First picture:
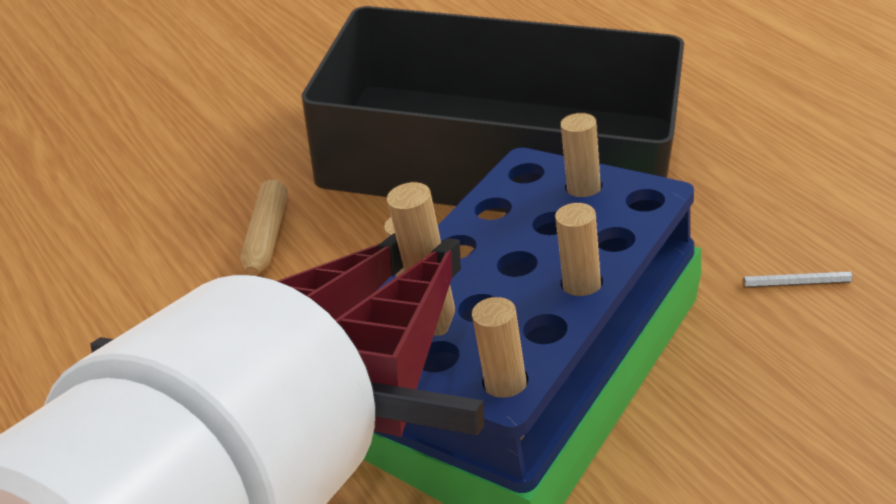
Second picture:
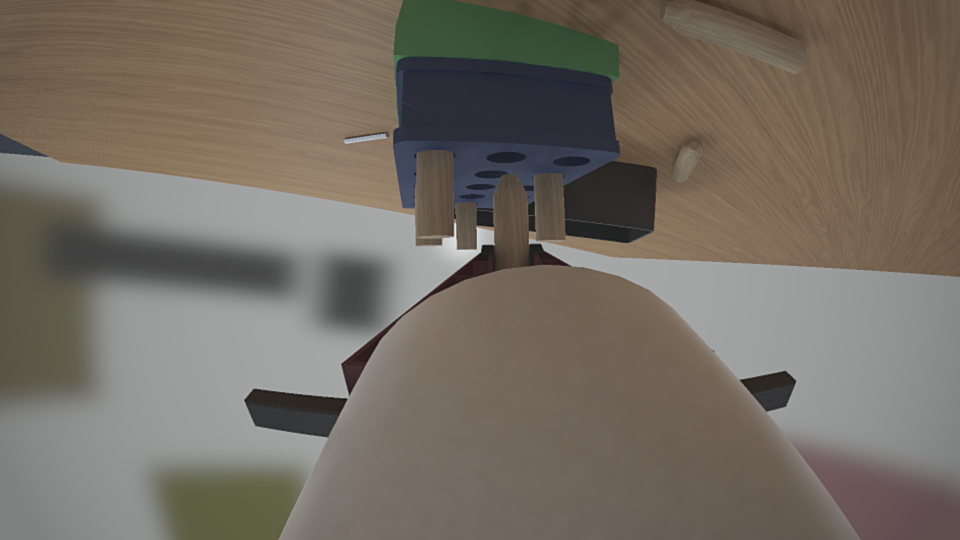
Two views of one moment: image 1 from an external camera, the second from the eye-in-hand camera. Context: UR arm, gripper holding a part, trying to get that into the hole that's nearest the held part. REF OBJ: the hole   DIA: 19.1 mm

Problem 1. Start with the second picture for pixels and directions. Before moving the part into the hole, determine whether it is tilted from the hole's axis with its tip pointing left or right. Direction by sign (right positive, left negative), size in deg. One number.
0
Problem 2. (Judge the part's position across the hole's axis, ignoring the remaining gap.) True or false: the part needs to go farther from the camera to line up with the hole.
False
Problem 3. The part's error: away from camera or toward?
Away from the camera.
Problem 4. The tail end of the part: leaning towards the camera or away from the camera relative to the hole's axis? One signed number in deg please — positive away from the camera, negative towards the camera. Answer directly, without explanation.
-1
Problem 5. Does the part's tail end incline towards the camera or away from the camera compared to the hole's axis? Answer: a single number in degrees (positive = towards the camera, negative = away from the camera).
1
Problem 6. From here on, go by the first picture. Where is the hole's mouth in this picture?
(437, 356)
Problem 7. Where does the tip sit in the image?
(439, 329)
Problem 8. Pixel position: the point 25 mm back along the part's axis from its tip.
(429, 285)
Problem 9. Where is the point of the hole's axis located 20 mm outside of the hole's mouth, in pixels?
(429, 321)
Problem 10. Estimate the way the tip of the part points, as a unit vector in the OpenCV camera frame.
[0.16, 0.77, 0.62]
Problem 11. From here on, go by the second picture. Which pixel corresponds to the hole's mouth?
(506, 157)
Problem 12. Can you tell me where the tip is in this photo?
(509, 176)
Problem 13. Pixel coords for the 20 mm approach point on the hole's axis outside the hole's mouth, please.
(507, 198)
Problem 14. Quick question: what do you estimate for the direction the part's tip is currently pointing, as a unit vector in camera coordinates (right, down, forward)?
[-0.02, -1.00, 0.01]
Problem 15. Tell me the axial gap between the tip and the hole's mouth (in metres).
0.0069
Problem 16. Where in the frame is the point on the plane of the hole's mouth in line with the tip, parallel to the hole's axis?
(508, 162)
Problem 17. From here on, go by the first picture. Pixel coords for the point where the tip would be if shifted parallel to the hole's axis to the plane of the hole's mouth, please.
(441, 340)
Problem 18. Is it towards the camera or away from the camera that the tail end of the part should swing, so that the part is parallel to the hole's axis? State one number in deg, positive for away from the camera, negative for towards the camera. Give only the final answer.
1
